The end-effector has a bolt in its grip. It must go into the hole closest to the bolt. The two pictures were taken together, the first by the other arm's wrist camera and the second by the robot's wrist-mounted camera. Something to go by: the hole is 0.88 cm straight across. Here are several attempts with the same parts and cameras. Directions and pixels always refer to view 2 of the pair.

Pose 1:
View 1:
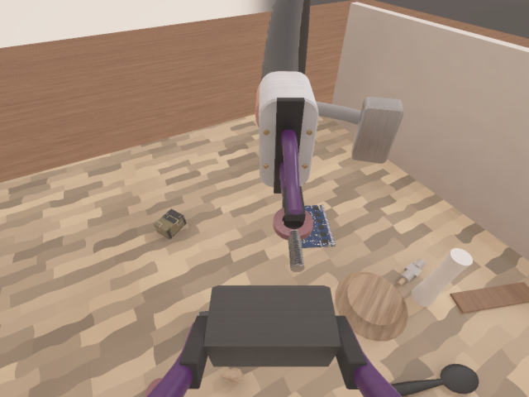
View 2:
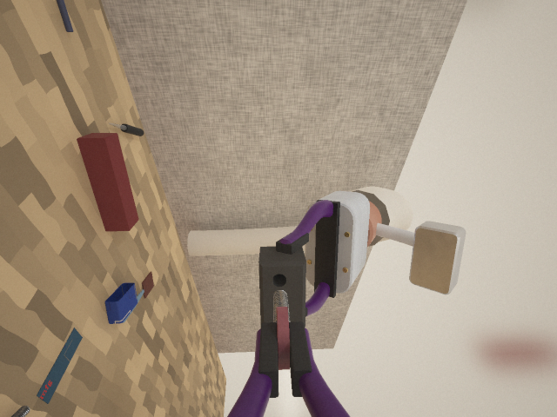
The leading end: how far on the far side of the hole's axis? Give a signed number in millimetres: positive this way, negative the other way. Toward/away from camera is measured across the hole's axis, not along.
0.0
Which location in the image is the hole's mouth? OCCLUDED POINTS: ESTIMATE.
(279, 280)
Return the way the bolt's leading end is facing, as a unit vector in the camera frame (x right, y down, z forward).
[-0.02, -0.27, 0.96]

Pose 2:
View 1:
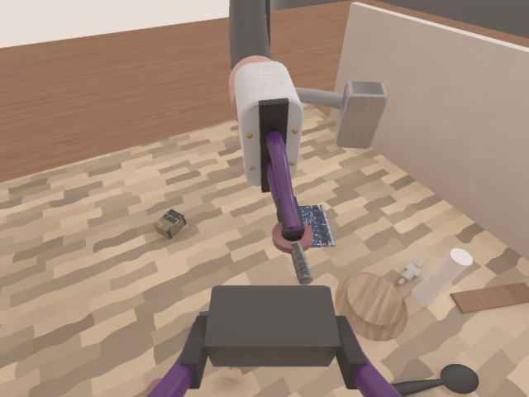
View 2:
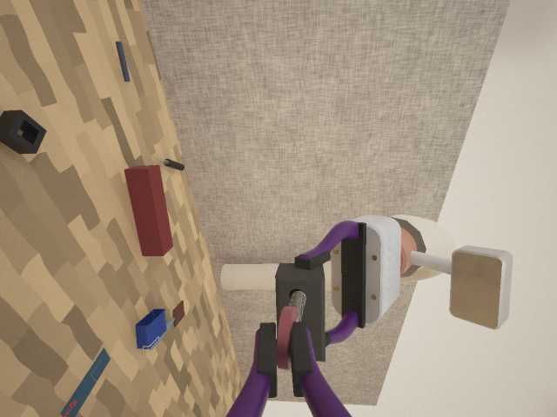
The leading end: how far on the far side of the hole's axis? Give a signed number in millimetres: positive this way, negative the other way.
-3.6
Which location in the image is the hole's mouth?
(296, 296)
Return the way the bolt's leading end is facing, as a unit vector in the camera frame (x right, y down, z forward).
[0.22, -0.25, 0.94]
